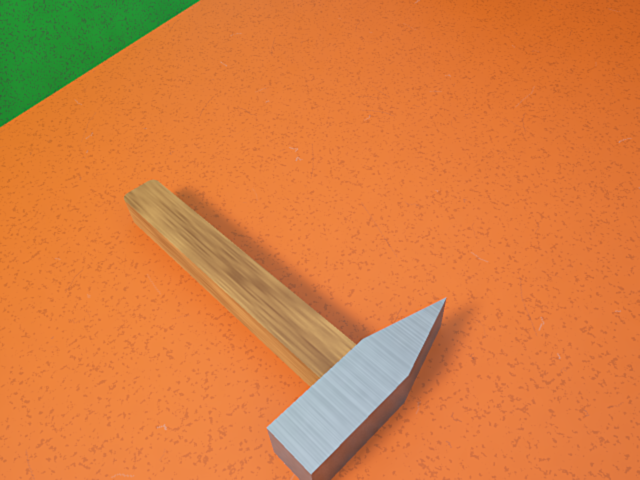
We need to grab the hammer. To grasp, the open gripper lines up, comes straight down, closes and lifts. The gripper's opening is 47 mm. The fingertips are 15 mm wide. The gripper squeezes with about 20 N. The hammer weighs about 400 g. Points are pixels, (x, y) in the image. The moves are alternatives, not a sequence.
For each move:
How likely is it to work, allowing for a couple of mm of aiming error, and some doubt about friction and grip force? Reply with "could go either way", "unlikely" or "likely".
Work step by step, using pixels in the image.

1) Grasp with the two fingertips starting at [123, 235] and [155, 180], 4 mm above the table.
Way in: clear.
The fingers overlap it by 14 mm from their tips.
They meet a corner or a slope.
That's too steep for friction to hold.
Answer: unlikely

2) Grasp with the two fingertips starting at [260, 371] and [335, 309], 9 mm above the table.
Way in: clear.
The fingers overlap it by 10 mm from their tips.
Width at the pads: 22 mm
Once gripped, the pads press on it head-on.
Weight: about 400 g
Center of mass: [343, 380], 30 mm horizontally from the middle of where it's gripped
The pads can hold that.
Answer: likely

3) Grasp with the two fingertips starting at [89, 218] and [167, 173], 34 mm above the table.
Way in: clear.
Between the pads: nothing. They close 15 mm short of it.
Answer: unlikely
